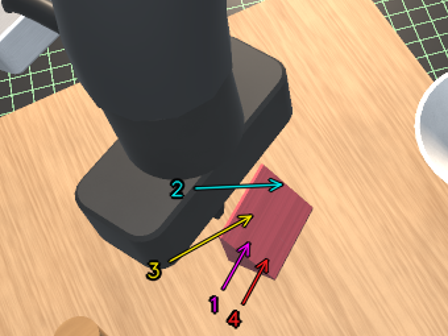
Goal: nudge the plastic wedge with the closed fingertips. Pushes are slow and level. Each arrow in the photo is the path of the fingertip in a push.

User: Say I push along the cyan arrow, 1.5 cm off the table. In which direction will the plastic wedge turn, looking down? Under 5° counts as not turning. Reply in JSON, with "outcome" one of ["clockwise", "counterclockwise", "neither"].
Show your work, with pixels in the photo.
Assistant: The push goes from [195, 188] to [280, 184].
In the photo, it goes mostly right.
The center of mass is at [262, 223].
The push's line passes above the center of mass.
Pushing right, above the center of mass, turns it clockwise.
Answer: {"outcome": "clockwise"}
